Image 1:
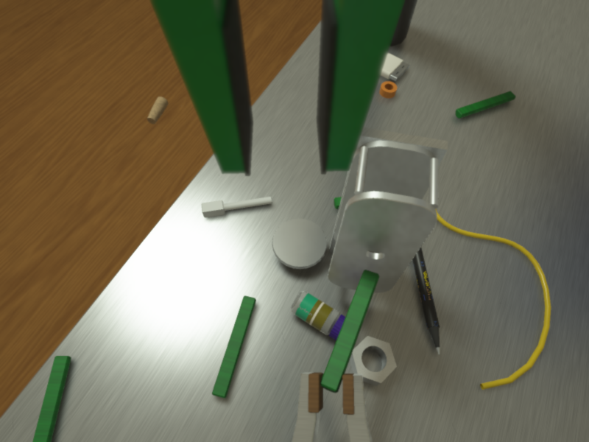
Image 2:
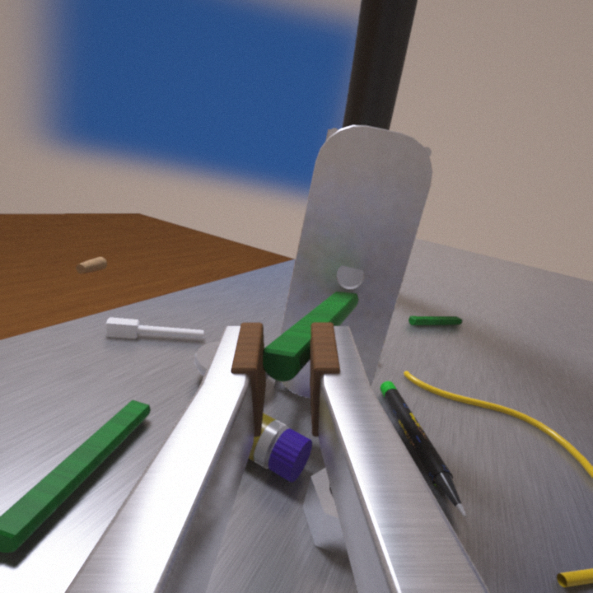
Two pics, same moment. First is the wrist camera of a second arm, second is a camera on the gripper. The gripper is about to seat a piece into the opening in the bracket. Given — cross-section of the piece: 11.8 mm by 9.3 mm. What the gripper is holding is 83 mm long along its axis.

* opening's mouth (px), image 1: [375, 254]
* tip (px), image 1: [371, 273]
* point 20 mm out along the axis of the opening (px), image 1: [372, 281]
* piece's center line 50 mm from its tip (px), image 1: [347, 339]
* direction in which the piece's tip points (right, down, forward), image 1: [0.40, -0.78, 0.47]
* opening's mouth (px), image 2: [350, 276]
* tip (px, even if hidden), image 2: [346, 298]
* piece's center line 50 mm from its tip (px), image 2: [314, 329]
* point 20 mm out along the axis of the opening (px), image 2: [350, 286]
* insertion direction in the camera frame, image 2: [0.12, -0.27, 0.95]
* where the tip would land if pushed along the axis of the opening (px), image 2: [346, 293]
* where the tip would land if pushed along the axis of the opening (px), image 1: [372, 260]
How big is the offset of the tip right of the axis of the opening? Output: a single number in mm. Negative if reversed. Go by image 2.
-1.5
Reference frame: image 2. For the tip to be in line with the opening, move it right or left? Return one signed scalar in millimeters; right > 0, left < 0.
1.5
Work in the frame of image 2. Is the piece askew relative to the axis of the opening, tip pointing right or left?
right
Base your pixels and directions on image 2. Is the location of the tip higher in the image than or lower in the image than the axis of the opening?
lower
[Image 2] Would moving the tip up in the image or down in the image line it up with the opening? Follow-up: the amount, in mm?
up, 8.8 mm
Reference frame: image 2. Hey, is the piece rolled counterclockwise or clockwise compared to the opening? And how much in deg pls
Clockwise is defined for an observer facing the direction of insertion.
counterclockwise, 11°
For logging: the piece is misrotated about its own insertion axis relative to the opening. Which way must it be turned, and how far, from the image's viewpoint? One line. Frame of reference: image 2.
clockwise 11 degrees
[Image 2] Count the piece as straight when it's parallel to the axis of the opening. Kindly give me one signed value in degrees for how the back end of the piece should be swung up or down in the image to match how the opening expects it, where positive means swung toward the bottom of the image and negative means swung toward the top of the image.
+3°
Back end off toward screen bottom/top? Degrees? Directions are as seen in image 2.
Toward screen top, 3°
